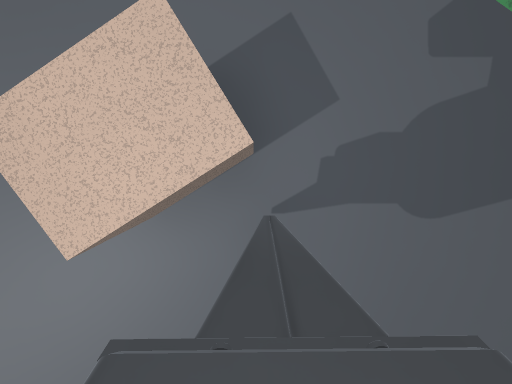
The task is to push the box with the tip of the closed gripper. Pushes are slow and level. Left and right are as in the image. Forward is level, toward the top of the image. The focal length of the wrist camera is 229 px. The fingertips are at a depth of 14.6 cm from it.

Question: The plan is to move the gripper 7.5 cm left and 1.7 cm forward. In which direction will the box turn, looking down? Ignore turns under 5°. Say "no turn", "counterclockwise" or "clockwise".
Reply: clockwise

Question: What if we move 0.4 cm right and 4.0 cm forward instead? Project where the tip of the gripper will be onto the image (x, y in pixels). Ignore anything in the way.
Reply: (276, 154)

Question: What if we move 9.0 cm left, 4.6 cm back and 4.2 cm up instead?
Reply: (84, 332)
